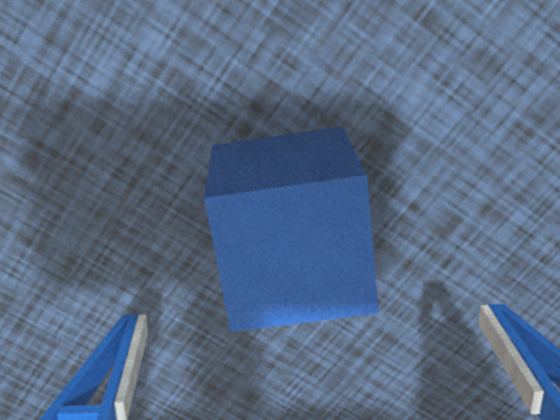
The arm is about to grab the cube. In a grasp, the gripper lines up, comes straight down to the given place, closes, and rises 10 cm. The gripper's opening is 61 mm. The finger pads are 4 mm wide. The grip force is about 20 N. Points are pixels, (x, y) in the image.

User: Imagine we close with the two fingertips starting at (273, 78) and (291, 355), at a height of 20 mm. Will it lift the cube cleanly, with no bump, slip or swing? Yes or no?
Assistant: Yes
